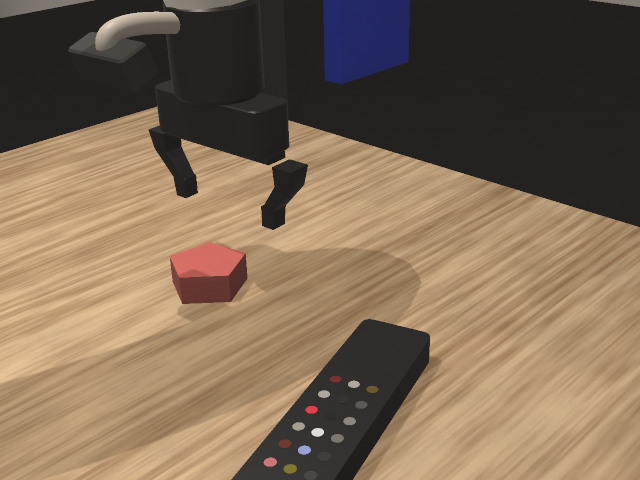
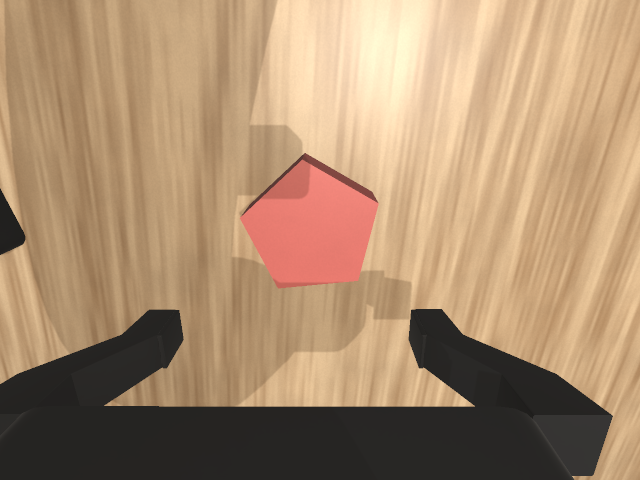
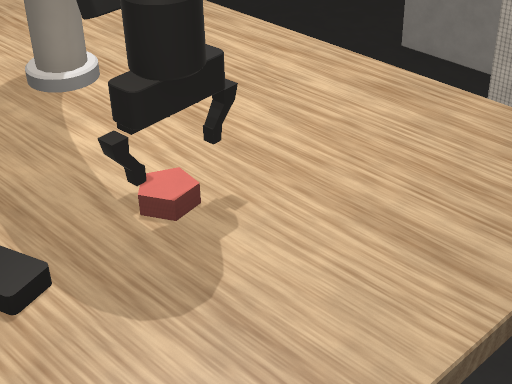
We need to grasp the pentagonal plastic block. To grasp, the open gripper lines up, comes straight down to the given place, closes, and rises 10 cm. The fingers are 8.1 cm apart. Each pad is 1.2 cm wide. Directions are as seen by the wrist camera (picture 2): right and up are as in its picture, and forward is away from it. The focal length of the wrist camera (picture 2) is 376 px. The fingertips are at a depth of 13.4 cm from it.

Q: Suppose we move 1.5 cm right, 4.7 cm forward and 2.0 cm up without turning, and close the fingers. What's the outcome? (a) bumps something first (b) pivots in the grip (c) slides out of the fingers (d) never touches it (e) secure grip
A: e

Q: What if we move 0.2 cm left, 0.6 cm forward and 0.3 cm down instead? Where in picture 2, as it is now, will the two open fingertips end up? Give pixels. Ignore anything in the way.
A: (183, 329) and (401, 329)

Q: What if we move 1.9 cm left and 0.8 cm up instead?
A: (128, 302) and (355, 302)
